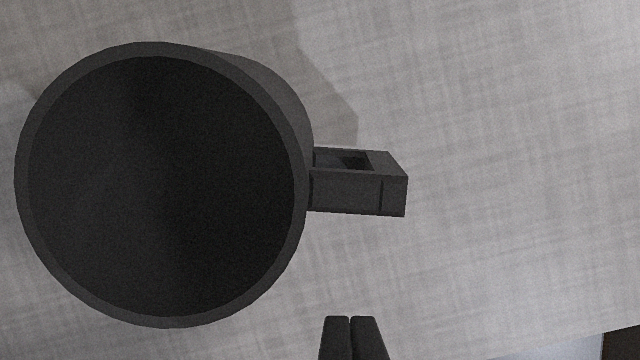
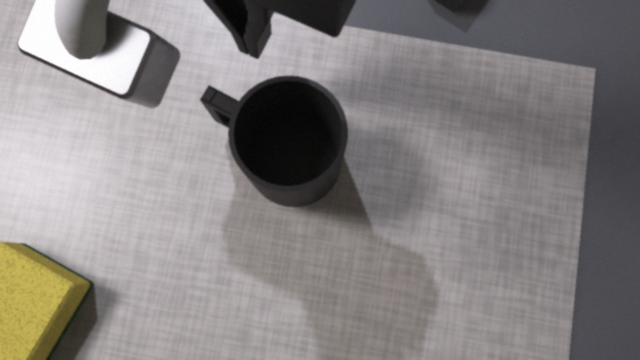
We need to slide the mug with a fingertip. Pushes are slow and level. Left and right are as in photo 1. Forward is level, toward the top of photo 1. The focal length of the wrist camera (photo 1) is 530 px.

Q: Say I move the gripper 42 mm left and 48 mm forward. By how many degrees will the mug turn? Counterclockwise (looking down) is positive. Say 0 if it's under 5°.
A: 0

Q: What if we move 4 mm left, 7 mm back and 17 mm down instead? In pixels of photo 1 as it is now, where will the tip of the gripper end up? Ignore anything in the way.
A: [333, 342]

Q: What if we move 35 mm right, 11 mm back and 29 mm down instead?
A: [444, 336]
